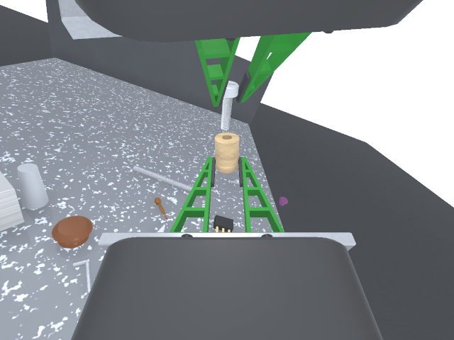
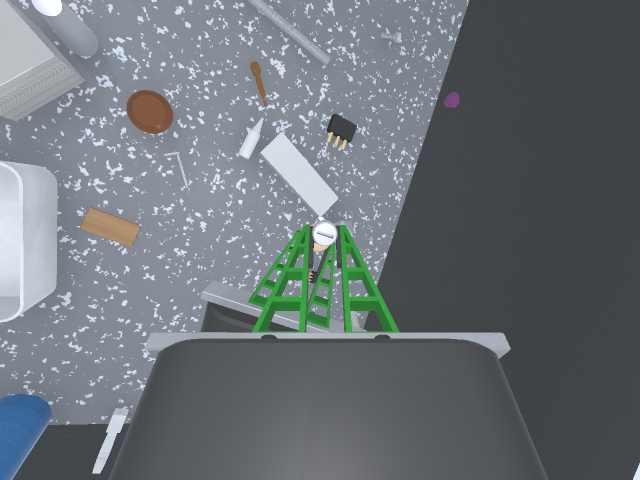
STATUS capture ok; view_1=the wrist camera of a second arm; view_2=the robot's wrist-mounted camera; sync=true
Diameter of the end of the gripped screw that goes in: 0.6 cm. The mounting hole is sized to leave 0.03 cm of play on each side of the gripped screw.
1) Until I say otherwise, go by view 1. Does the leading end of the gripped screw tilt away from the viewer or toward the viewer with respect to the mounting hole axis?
away
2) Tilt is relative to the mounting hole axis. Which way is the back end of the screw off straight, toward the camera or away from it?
Toward the camera, by 9°.
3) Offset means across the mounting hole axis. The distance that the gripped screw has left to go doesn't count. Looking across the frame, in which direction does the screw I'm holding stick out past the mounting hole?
To the left.
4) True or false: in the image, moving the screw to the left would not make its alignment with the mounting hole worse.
False
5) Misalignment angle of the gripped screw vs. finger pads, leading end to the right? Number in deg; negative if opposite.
-5
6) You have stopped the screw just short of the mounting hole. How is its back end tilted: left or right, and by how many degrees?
Right, 5°
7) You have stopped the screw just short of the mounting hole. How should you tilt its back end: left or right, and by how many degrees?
Left, 5°
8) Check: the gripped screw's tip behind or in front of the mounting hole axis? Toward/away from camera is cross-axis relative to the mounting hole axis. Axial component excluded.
behind
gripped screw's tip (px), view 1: (224, 128)
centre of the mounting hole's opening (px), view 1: (227, 137)
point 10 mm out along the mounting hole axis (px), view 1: (227, 122)
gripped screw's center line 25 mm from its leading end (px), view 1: (228, 91)
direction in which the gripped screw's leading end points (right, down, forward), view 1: [-0.10, 0.72, 0.69]
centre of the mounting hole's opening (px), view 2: (317, 237)
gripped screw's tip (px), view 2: (320, 221)
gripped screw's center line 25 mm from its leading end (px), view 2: (324, 232)
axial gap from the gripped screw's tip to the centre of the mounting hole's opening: 2 mm
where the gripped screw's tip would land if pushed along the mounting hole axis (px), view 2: (320, 221)
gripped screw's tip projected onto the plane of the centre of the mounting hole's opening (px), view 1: (224, 131)
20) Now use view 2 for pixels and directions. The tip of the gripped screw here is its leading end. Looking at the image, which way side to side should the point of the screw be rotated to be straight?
Right
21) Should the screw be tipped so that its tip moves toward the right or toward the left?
Its tip should move toward the right.
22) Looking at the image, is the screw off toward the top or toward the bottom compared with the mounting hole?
It's off toward the top of the image.
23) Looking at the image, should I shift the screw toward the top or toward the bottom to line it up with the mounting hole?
Shift it toward the bottom of the image.
